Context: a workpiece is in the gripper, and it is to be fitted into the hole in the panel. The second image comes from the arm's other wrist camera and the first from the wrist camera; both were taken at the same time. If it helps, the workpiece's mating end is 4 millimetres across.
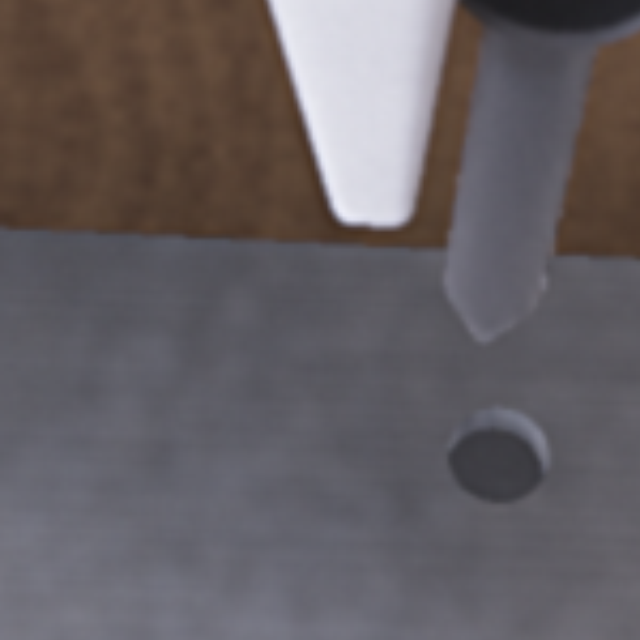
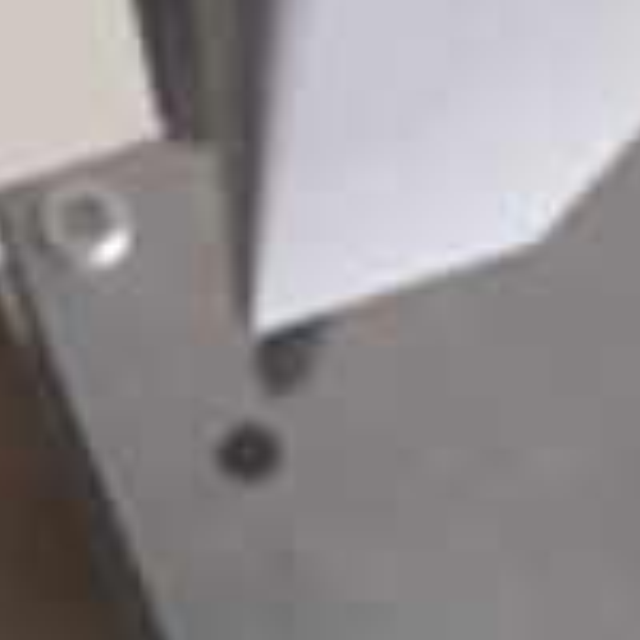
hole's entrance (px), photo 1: (498, 455)
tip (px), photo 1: (483, 336)
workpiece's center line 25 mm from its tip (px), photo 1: (534, 65)
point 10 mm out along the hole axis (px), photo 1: (520, 371)
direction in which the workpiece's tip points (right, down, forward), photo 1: [-0.04, 0.31, 0.95]
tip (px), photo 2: (274, 398)
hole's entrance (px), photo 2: (248, 451)
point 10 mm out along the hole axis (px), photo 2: (259, 394)
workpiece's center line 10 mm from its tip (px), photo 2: (291, 333)
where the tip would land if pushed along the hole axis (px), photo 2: (259, 475)
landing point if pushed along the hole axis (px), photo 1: (456, 453)

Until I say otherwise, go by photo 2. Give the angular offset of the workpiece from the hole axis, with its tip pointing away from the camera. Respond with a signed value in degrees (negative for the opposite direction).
0

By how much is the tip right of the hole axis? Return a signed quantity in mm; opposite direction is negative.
+1.0

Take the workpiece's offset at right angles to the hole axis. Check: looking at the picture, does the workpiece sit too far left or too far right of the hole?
Too far right

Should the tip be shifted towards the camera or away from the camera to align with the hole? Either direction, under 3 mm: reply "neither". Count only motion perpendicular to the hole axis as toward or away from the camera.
neither

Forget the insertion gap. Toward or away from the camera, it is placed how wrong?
Too much toward the camera
